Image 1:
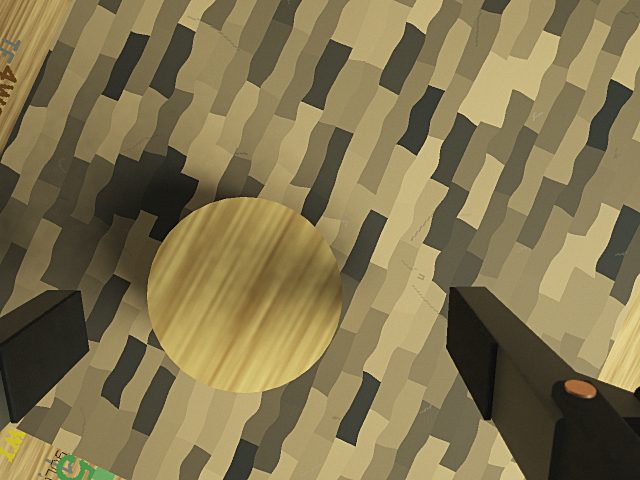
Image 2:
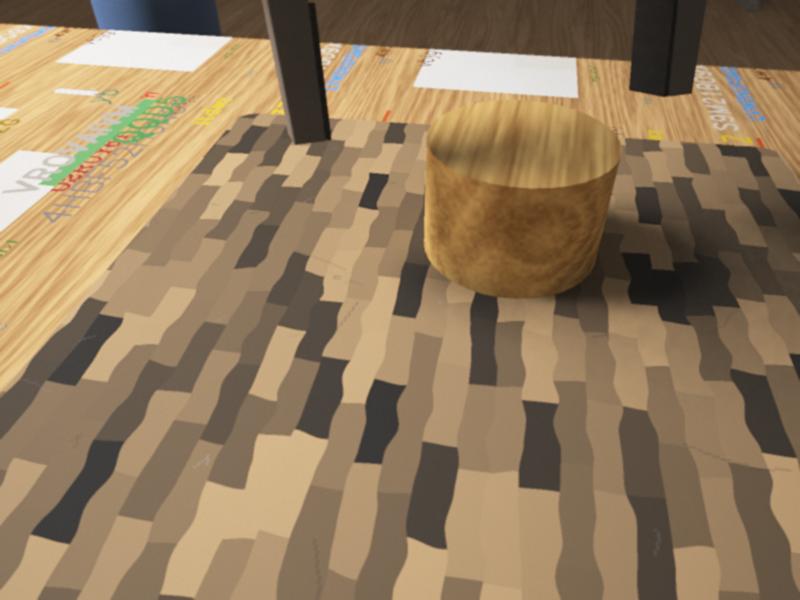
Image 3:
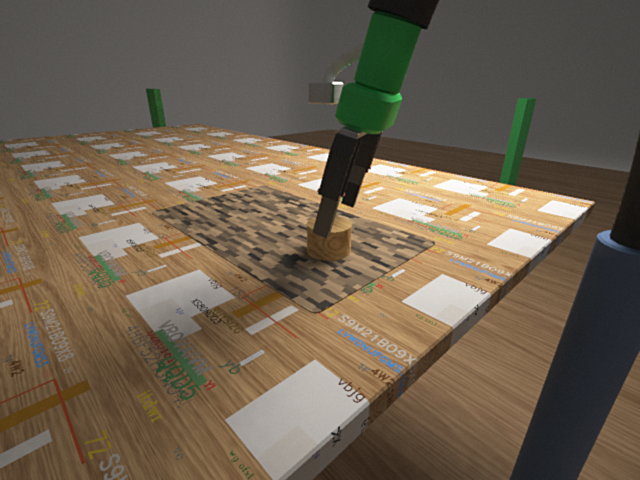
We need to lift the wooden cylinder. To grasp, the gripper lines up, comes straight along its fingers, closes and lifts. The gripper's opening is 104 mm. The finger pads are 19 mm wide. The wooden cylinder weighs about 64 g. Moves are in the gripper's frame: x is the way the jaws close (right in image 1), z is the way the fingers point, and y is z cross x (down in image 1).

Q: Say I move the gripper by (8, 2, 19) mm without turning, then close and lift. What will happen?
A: It's held firmly, and lifts cleanly.

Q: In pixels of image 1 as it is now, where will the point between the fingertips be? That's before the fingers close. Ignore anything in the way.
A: (296, 300)

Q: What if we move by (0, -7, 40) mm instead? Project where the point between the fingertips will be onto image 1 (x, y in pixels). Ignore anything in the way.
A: (278, 255)

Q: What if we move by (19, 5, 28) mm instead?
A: (332, 299)

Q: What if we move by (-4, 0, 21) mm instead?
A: (260, 293)

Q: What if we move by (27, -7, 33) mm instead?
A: (352, 260)
